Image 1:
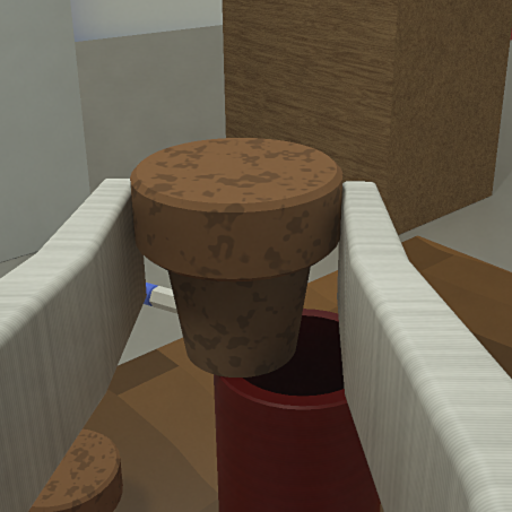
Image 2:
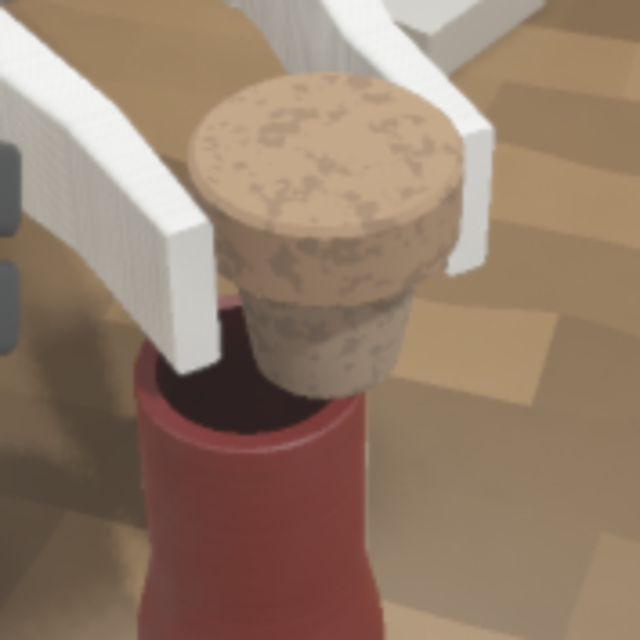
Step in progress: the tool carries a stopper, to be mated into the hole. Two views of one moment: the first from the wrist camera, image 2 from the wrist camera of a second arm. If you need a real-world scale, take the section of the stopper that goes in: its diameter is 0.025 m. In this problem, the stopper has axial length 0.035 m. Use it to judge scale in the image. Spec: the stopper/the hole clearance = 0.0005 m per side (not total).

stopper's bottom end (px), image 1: [241, 345]
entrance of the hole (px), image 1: [301, 352]
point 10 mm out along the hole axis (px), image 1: [302, 303]
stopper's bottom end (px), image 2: [326, 347]
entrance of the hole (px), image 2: [249, 367]
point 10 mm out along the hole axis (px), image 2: [247, 312]
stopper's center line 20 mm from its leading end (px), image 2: [326, 235]
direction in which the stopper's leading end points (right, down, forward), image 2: [0.03, 0.77, 0.64]
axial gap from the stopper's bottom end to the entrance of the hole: 0.2 mm
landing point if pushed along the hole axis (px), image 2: [326, 348]
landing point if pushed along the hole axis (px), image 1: [241, 345]

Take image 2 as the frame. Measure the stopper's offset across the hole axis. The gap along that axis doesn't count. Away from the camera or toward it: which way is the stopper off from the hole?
away

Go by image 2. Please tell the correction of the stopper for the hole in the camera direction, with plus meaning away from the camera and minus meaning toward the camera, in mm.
-3.5 mm
